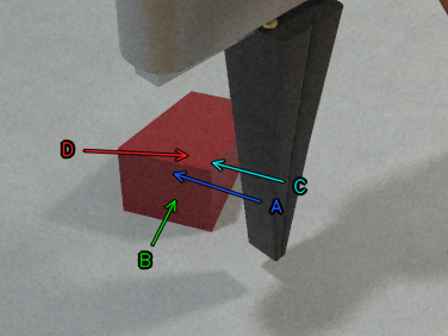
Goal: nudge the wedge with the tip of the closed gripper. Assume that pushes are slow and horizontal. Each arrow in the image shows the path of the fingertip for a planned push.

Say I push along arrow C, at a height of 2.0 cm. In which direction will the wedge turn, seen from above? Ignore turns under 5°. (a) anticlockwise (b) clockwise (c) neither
b
